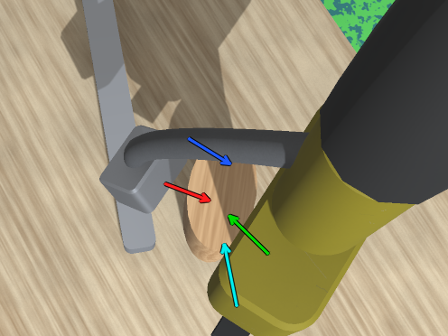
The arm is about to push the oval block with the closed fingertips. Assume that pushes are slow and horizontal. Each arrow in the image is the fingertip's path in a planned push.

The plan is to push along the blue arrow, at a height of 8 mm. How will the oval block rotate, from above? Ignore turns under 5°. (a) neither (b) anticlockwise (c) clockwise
c
